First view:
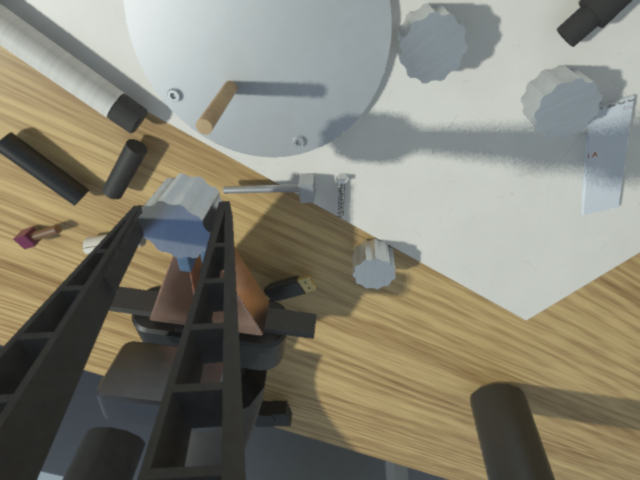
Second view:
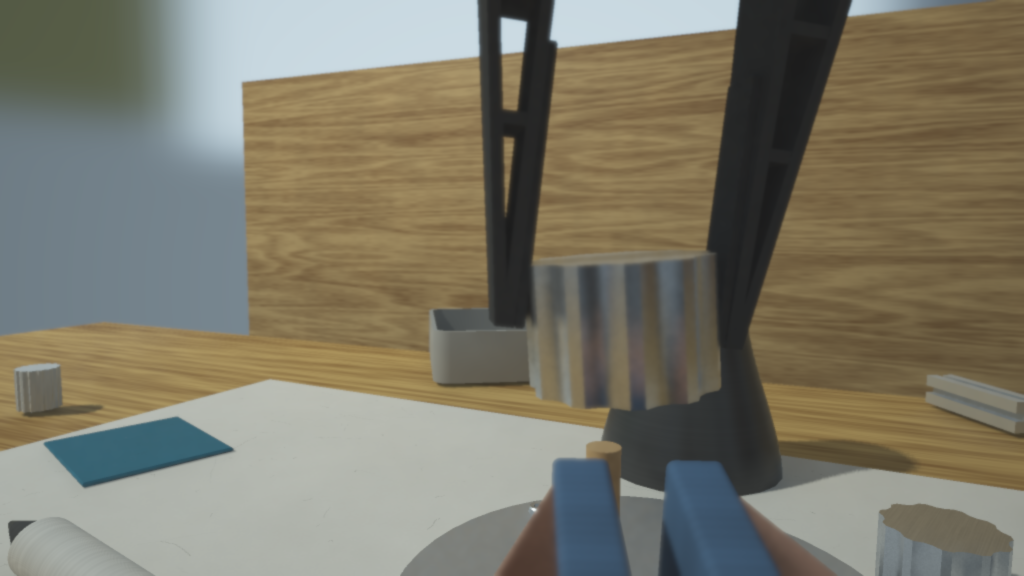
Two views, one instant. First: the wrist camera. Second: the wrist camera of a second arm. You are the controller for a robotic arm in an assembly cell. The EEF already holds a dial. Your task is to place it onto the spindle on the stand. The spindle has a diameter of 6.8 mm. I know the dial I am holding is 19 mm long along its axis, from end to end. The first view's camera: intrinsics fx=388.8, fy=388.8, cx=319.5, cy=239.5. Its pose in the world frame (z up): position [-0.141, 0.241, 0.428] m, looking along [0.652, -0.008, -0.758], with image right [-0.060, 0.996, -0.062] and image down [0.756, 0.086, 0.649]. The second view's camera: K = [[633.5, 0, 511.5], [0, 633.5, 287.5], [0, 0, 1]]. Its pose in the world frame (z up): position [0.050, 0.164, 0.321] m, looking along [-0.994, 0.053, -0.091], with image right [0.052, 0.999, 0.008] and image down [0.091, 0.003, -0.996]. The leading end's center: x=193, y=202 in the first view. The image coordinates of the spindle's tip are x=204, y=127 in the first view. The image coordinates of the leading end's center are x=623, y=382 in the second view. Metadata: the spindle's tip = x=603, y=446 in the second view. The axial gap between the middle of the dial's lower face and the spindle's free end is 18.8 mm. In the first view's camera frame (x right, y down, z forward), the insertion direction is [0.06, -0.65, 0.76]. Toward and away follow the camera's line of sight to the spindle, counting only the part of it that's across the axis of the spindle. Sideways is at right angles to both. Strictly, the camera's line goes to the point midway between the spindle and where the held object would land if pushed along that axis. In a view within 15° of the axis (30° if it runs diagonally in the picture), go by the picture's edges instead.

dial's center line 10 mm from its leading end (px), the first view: x=183, y=217
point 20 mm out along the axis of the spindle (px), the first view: x=188, y=150
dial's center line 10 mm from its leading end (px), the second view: x=620, y=317
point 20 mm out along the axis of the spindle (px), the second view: x=605, y=345
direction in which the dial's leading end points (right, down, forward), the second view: [0.06, 0.99, 0.10]
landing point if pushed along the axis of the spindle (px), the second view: x=620, y=502
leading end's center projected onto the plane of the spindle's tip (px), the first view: x=206, y=179
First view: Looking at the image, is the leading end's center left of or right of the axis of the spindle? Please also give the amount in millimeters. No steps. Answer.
right, 11.6 mm
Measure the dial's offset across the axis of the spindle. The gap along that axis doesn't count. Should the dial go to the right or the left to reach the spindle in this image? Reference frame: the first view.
The left
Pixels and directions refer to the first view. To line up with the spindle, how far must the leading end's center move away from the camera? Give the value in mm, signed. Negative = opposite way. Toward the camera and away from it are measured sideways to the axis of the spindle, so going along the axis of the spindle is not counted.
-22.6
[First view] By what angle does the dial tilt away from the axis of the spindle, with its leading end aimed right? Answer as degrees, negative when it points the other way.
+3.3
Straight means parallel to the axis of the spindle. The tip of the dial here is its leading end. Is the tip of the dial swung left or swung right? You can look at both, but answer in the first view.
It's swung right.
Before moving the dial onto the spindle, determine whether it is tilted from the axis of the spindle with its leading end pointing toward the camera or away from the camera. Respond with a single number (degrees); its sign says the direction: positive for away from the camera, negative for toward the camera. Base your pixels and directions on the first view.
-2.5
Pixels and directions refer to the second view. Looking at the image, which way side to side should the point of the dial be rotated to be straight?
Left
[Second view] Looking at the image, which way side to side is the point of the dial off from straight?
Right
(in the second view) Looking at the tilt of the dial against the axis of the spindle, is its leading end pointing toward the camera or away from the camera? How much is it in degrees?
away, 1.2 degrees
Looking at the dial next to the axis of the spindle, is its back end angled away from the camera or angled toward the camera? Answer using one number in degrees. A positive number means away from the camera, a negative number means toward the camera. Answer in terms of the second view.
-1.2
